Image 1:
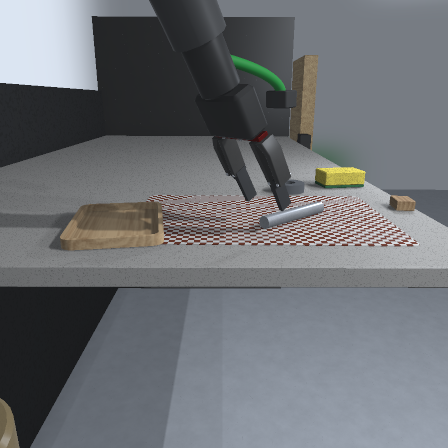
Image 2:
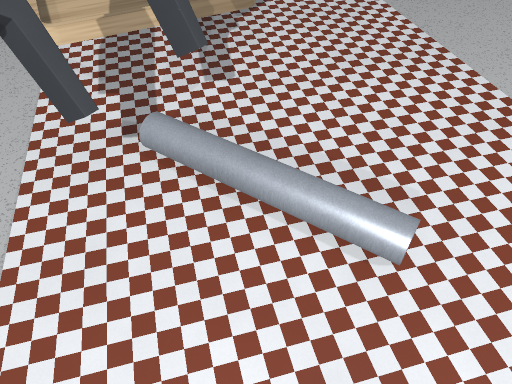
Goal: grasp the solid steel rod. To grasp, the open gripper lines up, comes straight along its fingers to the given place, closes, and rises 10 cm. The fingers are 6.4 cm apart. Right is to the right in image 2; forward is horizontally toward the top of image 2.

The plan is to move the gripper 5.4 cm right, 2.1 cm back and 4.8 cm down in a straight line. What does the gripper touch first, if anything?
The table
